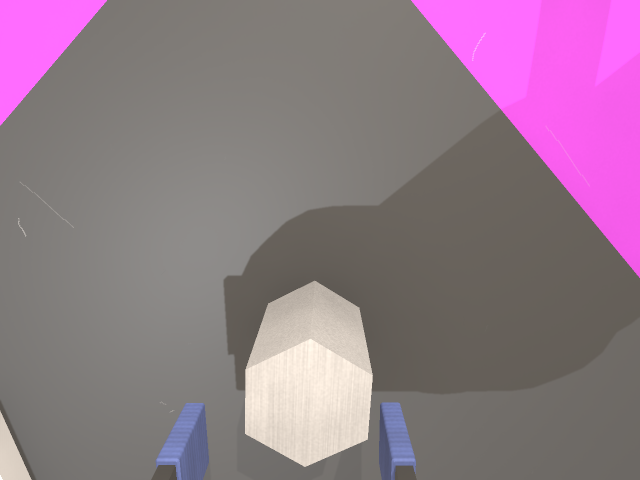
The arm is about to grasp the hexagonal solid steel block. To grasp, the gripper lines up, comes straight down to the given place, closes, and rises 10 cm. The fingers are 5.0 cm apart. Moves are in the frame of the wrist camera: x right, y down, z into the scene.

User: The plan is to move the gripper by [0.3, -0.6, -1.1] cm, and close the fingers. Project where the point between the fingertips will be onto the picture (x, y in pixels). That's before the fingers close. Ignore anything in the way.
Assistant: [303, 427]

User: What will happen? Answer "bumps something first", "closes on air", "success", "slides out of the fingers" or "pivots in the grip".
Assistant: success
